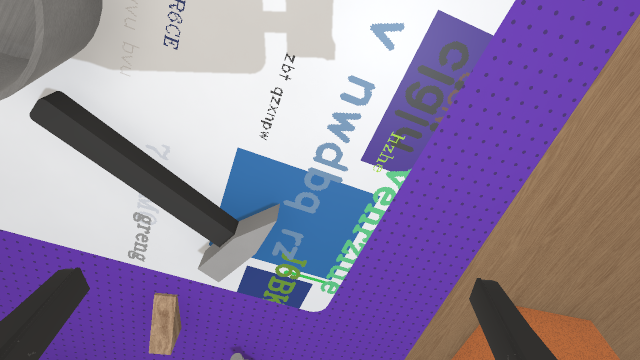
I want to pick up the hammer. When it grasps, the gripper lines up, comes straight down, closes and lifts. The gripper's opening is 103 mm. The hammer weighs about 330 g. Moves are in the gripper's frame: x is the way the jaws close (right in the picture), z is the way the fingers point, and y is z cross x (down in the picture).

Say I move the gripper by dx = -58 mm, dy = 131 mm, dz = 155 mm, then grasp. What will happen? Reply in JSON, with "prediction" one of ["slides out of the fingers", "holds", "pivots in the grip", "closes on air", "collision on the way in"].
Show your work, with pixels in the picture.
Open fingertips: [176, 244] and [298, 247]
Their height above the table: 20 mm
Way in: clear.
The fingers overlap it by 3 mm from their tips.
Width at the pads: 35 mm
Once gripped, the pads press on it about 10° from head-on.
Weight: about 330 g
Center of mass: [228, 239], 14 mm horizontally from the middle of where it's gripped
The pads can hold that.
Answer: {"prediction": "holds"}

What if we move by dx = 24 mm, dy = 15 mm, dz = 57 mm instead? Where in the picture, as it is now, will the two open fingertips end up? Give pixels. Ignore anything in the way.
[231, 203] and [471, 209]

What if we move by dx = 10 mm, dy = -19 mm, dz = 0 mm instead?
[101, 221] and [536, 233]
